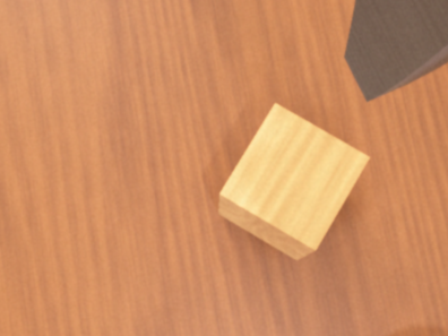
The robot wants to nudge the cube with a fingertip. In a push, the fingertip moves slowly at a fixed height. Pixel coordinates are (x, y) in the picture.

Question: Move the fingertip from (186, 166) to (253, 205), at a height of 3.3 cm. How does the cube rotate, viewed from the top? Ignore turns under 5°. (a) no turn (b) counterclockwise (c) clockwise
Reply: b
